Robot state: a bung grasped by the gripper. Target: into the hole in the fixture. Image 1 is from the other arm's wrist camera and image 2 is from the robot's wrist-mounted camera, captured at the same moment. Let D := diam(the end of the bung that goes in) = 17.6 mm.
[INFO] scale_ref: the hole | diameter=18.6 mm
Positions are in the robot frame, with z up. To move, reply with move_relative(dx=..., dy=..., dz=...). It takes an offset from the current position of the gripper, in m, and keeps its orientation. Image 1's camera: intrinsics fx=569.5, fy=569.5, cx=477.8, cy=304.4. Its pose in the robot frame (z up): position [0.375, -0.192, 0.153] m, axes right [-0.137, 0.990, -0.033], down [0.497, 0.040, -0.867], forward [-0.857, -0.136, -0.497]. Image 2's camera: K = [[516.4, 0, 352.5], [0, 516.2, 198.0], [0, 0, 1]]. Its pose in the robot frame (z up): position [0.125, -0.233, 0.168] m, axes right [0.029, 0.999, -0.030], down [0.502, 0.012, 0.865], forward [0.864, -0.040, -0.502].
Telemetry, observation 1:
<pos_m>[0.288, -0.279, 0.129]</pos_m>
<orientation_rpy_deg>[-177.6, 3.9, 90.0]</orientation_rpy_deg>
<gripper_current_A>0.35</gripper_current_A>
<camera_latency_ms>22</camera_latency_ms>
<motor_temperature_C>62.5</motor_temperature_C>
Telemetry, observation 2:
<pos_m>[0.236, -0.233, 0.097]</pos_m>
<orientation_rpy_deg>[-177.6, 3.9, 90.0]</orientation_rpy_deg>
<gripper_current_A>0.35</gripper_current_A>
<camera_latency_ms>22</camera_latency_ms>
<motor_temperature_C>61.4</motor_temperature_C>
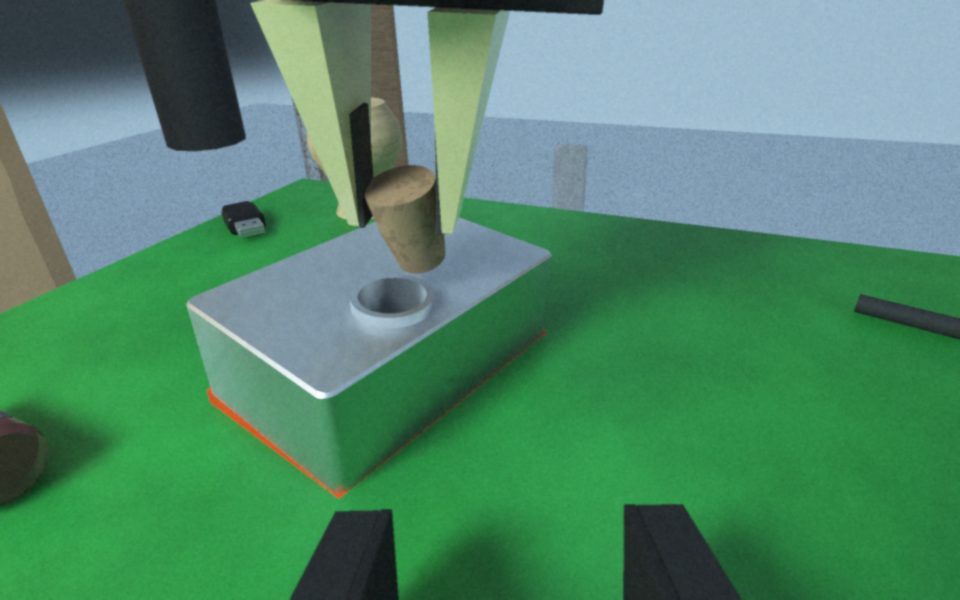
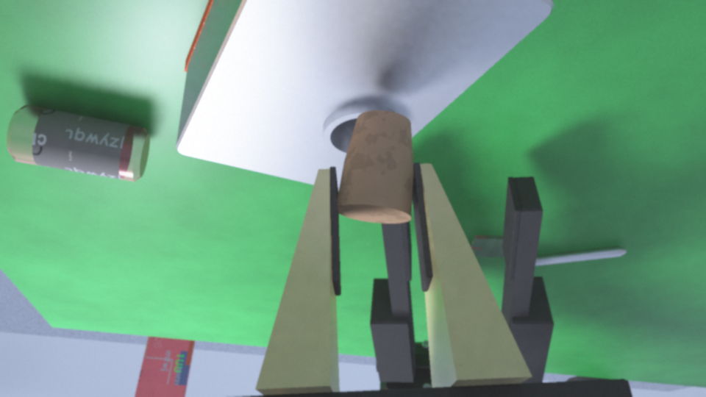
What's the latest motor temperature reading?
61.4 C
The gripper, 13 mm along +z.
move_relative(dx=0.000, dy=0.000, dz=0.013)
